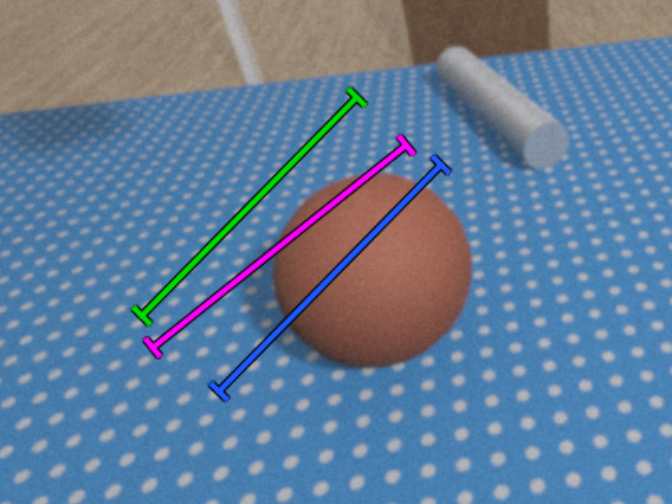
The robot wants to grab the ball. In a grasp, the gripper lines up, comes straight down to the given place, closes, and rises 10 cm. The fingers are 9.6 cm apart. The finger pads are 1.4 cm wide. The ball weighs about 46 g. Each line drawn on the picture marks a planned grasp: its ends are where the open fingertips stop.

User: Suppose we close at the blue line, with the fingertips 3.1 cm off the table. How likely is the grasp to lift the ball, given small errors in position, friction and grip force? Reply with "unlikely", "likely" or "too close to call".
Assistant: likely
